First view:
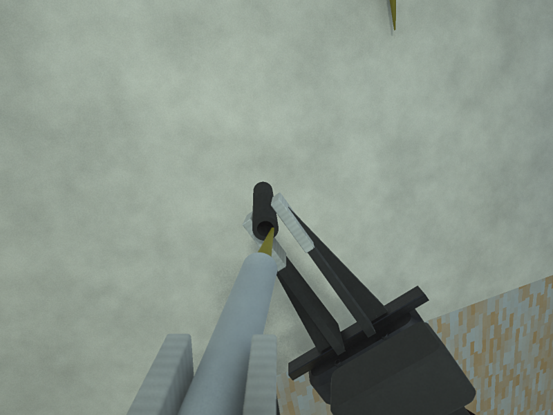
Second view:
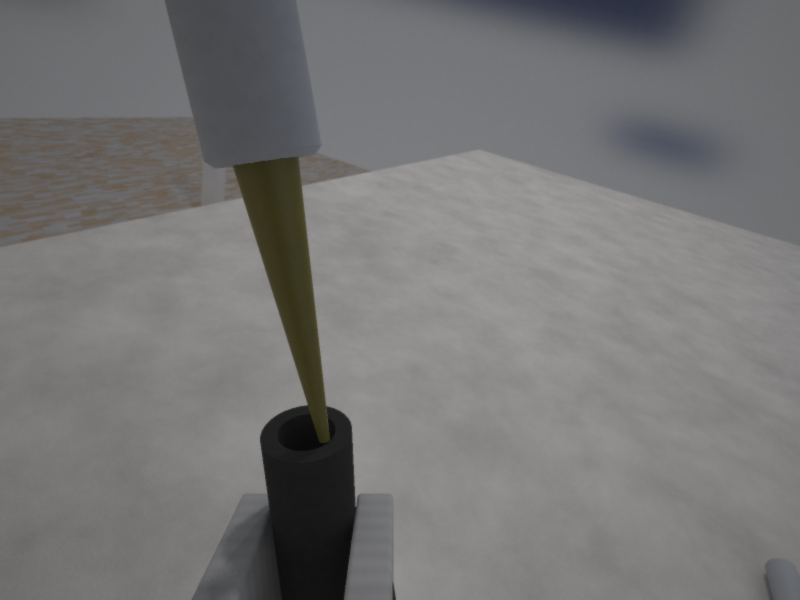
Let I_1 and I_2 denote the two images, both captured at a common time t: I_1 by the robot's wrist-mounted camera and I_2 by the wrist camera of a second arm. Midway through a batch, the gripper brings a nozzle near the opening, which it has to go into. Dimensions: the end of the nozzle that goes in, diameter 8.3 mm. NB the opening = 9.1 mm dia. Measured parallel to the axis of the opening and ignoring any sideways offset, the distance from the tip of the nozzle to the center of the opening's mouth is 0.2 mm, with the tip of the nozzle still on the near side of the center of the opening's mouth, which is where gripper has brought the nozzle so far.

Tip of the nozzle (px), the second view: (324,439)
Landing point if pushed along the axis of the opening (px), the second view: (324,441)
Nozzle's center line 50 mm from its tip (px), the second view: (250,87)
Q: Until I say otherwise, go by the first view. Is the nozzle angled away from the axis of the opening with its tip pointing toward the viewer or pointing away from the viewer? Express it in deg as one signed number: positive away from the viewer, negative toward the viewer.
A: +1
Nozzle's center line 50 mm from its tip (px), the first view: (256,278)
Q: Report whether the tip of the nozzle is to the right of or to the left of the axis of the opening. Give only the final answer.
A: Right
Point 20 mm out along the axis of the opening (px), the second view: (296,315)
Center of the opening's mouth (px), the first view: (265,228)
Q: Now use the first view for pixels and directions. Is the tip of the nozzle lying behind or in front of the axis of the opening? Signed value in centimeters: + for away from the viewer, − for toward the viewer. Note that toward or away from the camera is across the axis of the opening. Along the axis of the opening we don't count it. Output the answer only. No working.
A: 0.0
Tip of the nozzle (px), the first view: (272,228)
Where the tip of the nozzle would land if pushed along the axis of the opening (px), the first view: (272,228)
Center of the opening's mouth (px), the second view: (306,431)
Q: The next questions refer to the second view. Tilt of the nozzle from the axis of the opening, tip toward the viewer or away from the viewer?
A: Toward
